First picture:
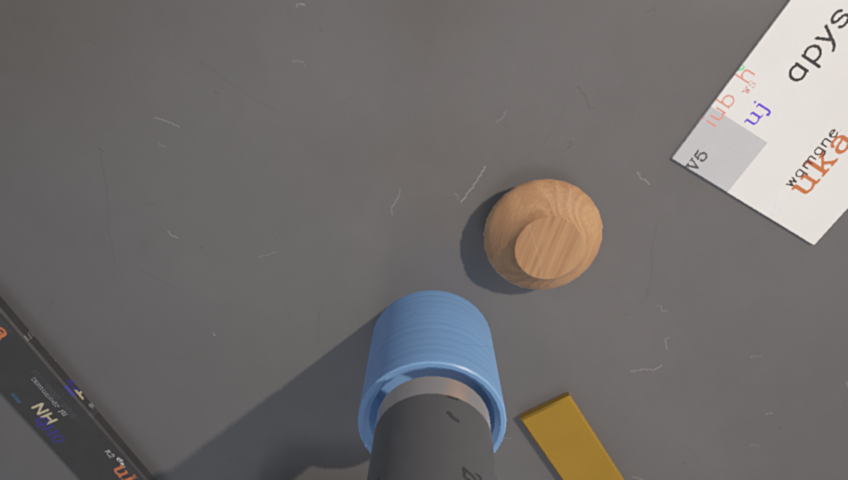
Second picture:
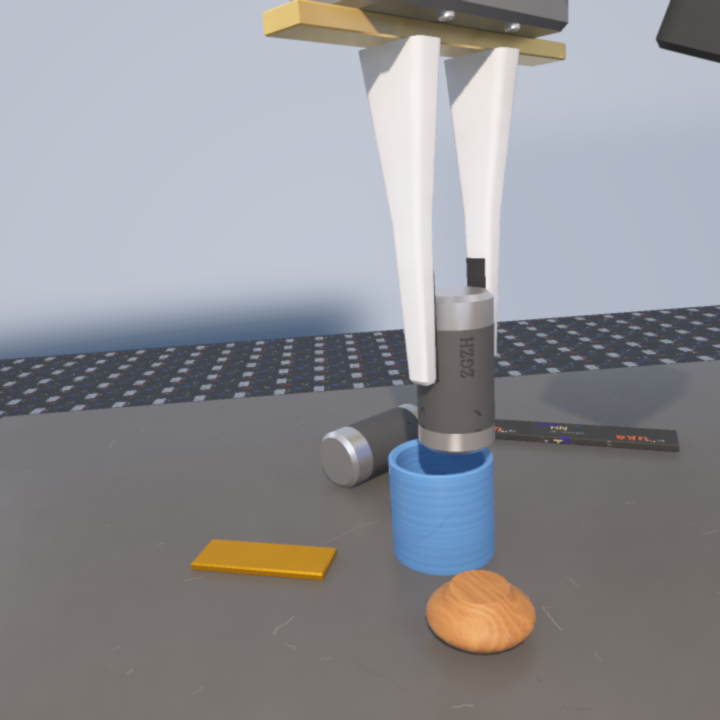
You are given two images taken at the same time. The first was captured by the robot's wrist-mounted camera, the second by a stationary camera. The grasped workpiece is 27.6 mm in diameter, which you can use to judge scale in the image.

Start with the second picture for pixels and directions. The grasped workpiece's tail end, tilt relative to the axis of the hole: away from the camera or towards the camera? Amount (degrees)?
1° away
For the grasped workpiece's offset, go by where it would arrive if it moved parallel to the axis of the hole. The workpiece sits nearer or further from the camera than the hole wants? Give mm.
Nearer, 5 mm.
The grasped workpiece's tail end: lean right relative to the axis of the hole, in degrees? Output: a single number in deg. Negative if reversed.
1
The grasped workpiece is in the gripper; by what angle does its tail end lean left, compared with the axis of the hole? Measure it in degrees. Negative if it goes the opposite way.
-1
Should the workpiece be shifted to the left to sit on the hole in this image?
Yes
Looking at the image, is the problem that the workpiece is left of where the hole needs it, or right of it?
It's right of it.
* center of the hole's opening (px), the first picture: [431, 424]
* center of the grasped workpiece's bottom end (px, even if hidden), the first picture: [433, 417]
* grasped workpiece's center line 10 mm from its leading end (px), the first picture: [432, 447]
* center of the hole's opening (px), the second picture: [440, 454]
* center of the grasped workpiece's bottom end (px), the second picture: [456, 442]
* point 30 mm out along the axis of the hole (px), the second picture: [437, 378]
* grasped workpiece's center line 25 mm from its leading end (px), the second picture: [455, 377]
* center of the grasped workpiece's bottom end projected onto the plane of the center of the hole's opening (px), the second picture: [457, 460]
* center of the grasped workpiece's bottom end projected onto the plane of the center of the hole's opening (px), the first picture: [433, 399]
